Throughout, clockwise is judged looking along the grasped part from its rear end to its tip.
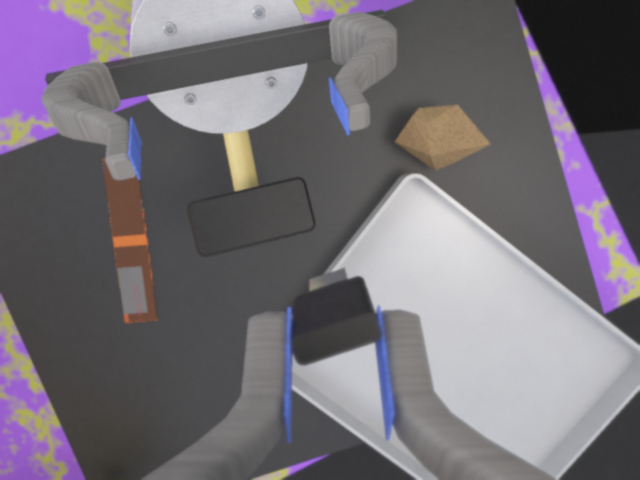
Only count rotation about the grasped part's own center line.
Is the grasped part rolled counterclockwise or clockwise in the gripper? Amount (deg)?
Counterclockwise, 18°

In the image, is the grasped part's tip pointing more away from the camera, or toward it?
Away
